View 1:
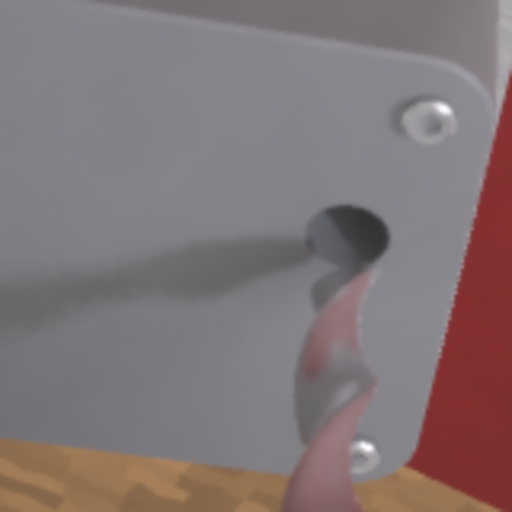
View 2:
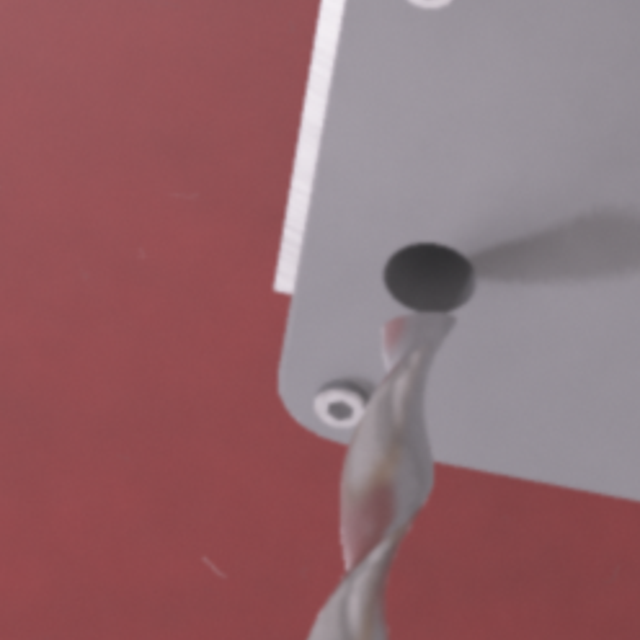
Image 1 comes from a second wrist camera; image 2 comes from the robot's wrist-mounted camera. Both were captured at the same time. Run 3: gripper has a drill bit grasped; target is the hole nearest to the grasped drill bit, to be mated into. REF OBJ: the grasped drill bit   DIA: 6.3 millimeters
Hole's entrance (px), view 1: (347, 236)
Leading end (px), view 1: (344, 281)
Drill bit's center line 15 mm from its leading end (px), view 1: (335, 398)
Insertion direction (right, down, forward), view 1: [-0.01, -0.56, 0.83]
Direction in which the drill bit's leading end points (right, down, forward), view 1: [-0.07, -0.40, 0.91]
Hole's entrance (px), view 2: (429, 278)
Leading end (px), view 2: (418, 325)
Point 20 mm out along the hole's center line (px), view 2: (398, 472)
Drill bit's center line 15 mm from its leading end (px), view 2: (383, 499)
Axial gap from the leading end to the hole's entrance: 5 mm
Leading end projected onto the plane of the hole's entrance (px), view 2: (426, 278)
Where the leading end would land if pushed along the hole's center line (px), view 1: (350, 236)
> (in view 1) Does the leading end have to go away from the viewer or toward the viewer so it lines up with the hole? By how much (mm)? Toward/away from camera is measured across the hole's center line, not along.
0 mm
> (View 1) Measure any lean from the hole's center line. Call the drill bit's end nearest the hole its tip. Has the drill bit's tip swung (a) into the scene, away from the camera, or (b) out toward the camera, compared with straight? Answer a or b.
a
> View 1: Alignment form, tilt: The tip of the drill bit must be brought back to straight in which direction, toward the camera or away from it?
The tip must be brought back 11° toward the camera.
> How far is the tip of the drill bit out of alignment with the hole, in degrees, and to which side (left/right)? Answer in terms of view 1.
2 degrees, left
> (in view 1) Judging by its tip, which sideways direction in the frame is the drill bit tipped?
Left
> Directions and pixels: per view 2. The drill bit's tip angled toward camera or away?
toward
